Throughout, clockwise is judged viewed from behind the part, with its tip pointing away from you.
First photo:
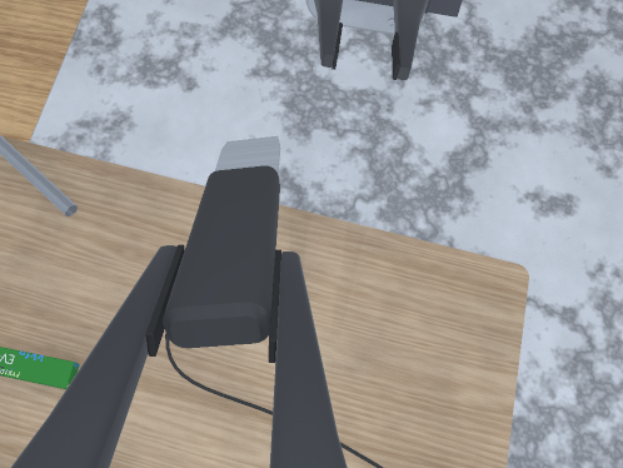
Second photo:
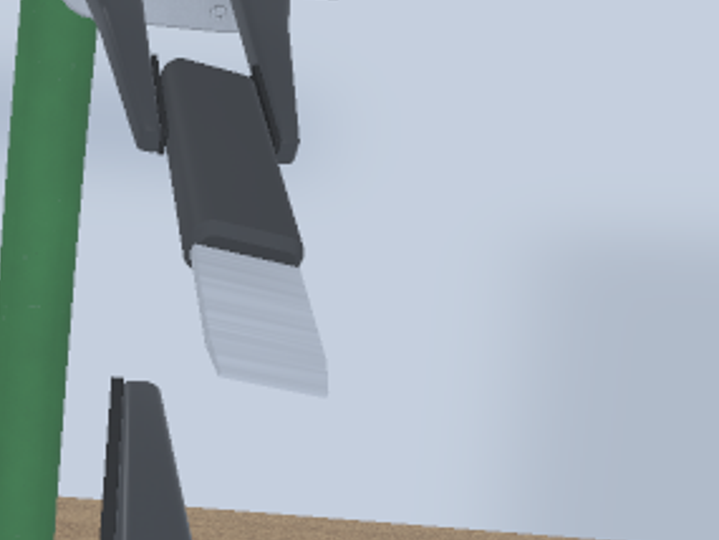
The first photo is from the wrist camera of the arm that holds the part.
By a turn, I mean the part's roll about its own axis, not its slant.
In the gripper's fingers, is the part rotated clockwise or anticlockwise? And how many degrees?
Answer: 10° anticlockwise
